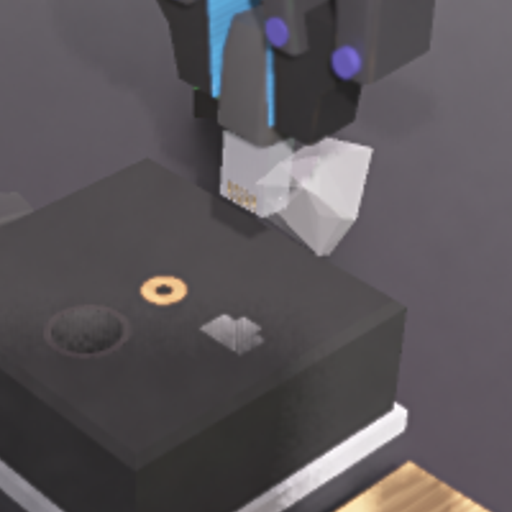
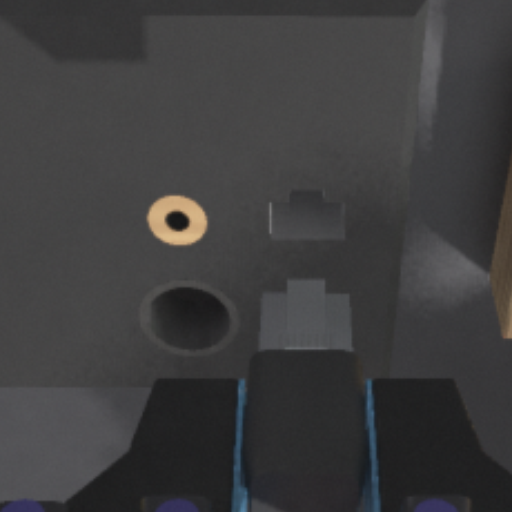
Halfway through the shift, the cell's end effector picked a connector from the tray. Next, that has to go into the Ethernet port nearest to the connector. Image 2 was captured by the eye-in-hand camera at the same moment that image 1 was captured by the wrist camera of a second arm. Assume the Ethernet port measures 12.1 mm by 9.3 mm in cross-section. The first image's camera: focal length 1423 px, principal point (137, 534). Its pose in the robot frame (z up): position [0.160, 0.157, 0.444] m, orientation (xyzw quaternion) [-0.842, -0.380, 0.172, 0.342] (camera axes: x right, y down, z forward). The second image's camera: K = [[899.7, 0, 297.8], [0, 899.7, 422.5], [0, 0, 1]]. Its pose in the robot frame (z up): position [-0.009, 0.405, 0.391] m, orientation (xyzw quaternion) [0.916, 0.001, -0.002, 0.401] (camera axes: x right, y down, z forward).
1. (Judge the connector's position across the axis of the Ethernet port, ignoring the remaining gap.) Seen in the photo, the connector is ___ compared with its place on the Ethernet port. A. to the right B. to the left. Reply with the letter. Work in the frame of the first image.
A

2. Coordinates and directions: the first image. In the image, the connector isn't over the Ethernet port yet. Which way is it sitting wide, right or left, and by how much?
Right, 3.4 mm

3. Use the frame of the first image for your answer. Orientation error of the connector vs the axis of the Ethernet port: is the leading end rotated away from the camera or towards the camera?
towards

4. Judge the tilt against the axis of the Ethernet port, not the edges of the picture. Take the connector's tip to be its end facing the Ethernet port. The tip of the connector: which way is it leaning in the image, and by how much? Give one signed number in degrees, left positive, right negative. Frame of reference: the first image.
3°

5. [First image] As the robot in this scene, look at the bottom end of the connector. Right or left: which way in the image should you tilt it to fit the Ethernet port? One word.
right

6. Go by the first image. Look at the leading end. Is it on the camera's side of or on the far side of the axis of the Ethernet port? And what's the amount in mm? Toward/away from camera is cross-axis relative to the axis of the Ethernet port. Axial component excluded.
3.7 mm to the far side
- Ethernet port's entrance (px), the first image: (232, 334)
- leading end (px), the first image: (253, 201)
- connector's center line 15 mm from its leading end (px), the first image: (259, 128)
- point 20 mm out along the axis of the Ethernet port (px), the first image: (234, 251)
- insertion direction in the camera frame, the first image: [0.03, 0.71, 0.71]
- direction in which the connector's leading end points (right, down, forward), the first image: [-0.03, 0.75, 0.67]
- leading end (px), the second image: (305, 312)
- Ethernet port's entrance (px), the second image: (306, 221)
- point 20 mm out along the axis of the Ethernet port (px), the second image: (307, 300)
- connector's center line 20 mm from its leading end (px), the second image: (305, 410)
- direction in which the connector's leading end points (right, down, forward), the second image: [0.01, -0.68, 0.73]
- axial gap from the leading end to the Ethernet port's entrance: 28.7 mm
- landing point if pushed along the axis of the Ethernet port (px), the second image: (305, 194)
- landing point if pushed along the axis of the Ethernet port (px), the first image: (249, 323)

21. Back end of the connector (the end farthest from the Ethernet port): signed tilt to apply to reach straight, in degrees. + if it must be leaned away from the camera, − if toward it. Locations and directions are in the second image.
5°

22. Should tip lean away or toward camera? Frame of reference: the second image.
toward
